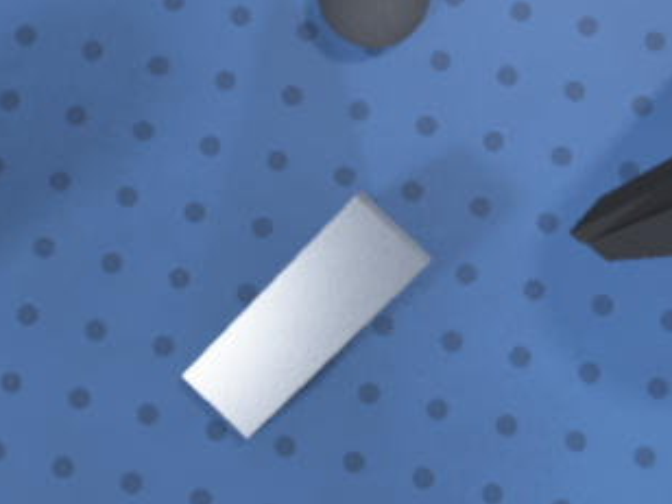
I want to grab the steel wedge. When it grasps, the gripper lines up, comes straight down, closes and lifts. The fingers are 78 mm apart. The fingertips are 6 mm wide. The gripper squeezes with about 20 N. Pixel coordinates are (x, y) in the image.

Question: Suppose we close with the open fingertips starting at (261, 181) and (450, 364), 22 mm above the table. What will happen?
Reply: It's held firmly, and lifts cleanly.
